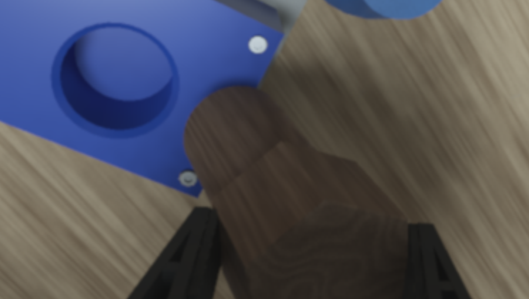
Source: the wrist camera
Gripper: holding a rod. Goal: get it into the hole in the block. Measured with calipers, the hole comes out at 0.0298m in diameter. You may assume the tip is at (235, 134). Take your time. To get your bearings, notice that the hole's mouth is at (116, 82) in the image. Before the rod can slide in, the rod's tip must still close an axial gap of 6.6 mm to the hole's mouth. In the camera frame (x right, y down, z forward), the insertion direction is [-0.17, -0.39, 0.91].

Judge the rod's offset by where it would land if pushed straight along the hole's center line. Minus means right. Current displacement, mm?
-33.4 mm

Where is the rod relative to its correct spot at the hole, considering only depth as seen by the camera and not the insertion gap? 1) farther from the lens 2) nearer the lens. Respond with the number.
1

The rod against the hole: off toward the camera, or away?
away

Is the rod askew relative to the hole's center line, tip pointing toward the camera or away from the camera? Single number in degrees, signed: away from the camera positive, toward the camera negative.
0

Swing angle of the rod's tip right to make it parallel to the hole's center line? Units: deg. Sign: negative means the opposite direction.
14
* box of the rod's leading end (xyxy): [183, 86, 284, 180]
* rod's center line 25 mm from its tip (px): (262, 175)
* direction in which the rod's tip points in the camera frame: [-0.40, -0.41, 0.82]
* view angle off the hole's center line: 21 degrees
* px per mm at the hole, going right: 3.8
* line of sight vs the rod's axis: 30 degrees
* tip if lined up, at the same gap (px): (113, 90)
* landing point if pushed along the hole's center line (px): (234, 125)
